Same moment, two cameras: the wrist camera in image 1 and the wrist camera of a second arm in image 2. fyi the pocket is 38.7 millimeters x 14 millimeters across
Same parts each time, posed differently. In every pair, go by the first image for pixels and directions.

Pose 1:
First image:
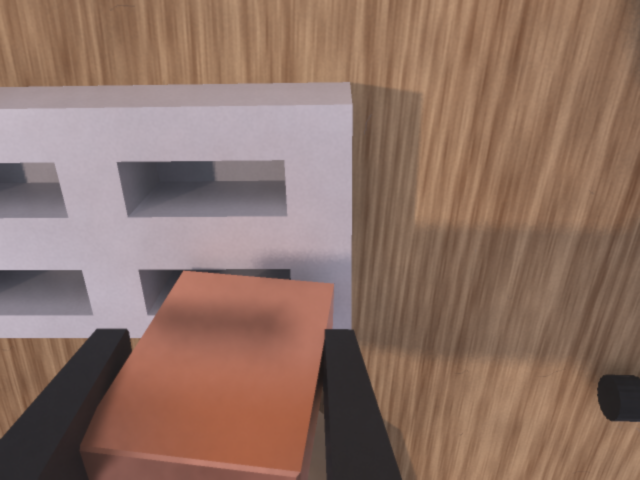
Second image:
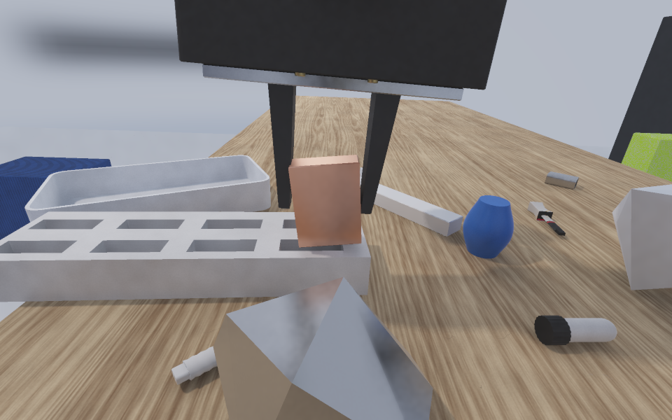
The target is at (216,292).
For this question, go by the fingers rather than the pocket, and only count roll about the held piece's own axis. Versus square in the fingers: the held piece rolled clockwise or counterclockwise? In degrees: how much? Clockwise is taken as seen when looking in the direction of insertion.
0 deg

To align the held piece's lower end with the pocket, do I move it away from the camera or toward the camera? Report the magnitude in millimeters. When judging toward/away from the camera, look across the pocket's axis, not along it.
Away, 4.6 mm

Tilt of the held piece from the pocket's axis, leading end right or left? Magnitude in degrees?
Right, 4 deg

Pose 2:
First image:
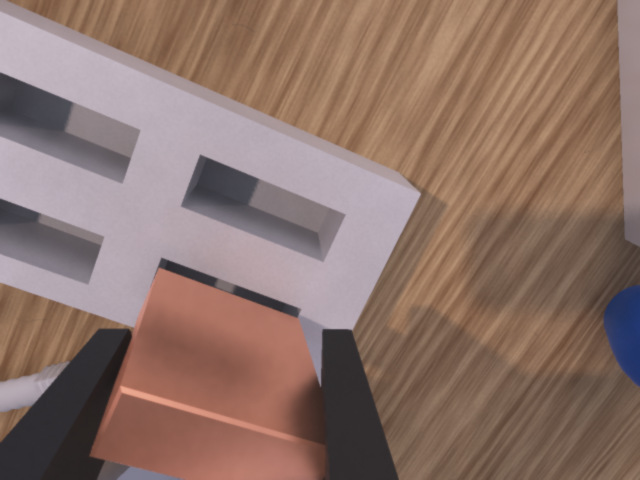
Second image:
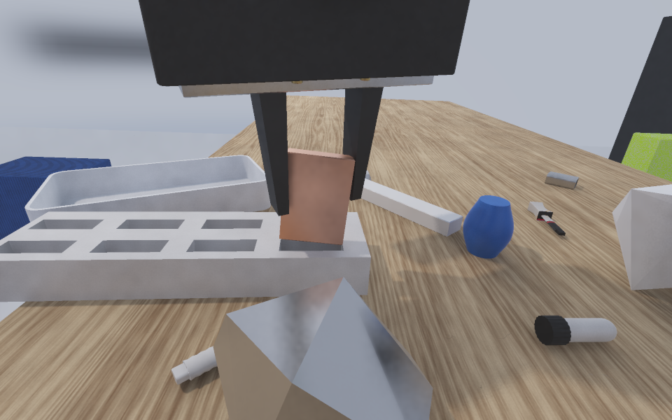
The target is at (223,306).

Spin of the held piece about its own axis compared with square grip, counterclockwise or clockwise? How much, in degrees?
Clockwise, 25 deg

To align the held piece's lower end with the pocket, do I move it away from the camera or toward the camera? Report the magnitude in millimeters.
0.0 mm

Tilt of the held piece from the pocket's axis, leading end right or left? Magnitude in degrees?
Left, 6 deg

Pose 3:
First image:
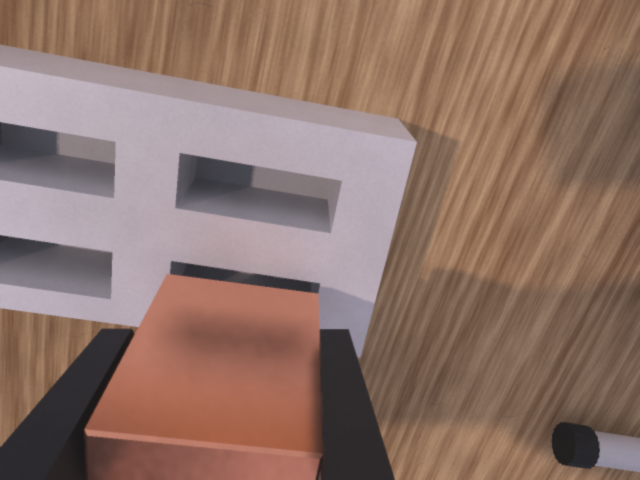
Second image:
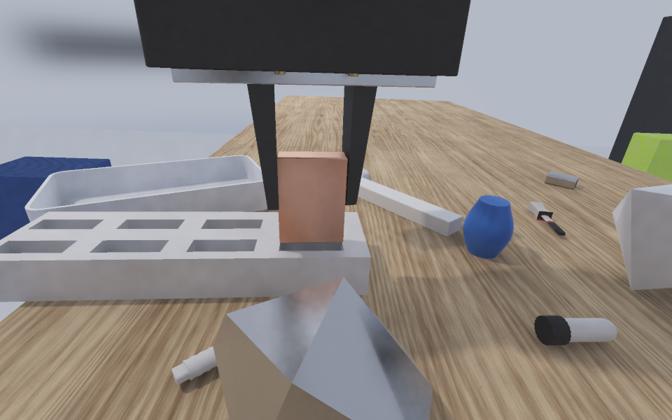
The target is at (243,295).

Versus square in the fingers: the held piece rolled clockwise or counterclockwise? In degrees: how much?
Clockwise, 8 deg

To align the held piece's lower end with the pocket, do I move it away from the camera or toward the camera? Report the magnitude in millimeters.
Away, 0.1 mm

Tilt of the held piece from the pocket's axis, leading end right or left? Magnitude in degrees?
0 deg

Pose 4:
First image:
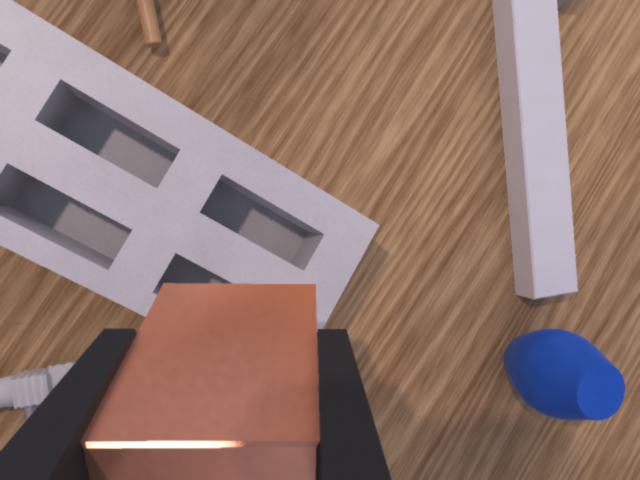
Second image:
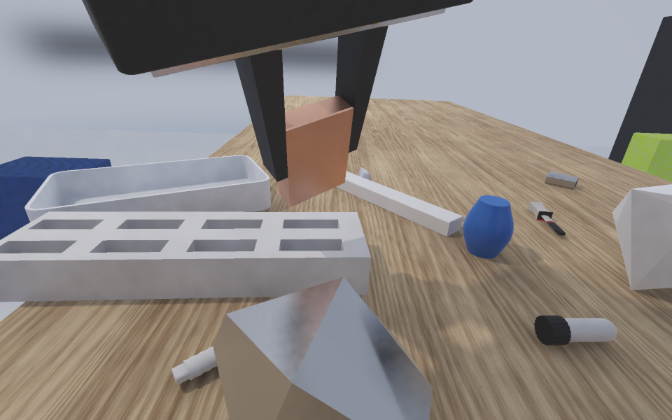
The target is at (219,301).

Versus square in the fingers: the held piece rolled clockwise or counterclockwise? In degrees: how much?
0 deg

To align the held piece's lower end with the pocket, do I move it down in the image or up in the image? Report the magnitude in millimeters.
Down, 4.9 mm

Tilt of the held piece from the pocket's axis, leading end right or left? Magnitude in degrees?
Right, 12 deg
